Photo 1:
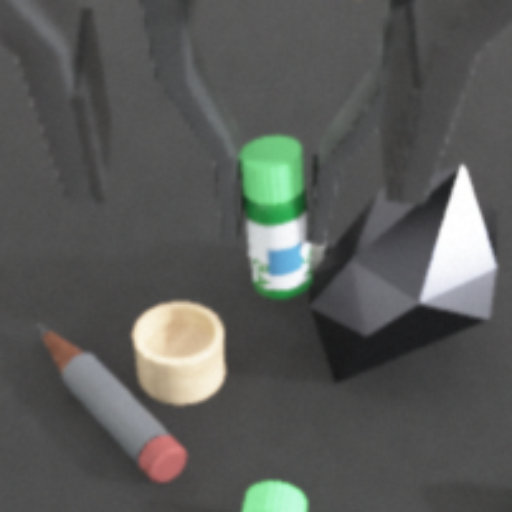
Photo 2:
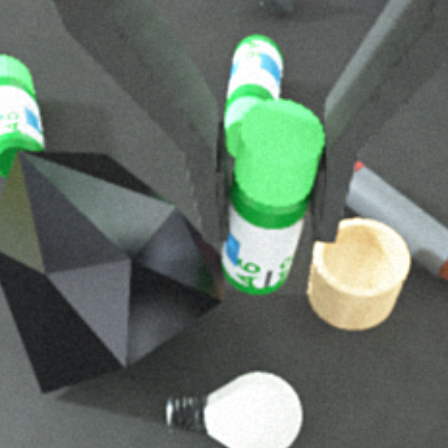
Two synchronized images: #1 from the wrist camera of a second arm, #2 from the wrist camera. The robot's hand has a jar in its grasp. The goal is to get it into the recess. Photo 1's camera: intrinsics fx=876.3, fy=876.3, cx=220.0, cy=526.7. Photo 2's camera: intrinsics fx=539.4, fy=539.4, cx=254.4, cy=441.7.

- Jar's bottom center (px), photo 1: (283, 284)
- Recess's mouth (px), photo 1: (178, 331)
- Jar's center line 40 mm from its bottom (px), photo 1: (273, 180)
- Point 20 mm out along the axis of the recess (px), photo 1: (174, 287)
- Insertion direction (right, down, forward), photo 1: [0.02, 0.58, 0.82]
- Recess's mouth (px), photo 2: (361, 255)
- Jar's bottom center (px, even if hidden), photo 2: (254, 270)
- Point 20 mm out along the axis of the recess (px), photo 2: (374, 210)
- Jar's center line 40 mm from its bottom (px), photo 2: (275, 166)
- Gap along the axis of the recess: 10.7 mm
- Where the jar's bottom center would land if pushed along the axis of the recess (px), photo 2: (254, 291)
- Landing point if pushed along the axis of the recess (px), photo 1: (282, 308)

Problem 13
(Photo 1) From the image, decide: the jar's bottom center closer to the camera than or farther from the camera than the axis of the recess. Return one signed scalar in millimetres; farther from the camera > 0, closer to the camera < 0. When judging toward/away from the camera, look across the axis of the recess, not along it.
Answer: 11.3

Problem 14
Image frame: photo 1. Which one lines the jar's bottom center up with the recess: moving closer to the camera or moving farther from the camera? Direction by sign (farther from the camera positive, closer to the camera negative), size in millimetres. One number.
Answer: -11.3

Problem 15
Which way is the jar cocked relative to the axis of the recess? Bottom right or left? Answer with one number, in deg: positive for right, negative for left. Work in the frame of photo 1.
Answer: 6

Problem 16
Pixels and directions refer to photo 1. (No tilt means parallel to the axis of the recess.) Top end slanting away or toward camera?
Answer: away

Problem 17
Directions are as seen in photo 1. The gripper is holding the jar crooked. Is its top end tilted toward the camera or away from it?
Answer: away
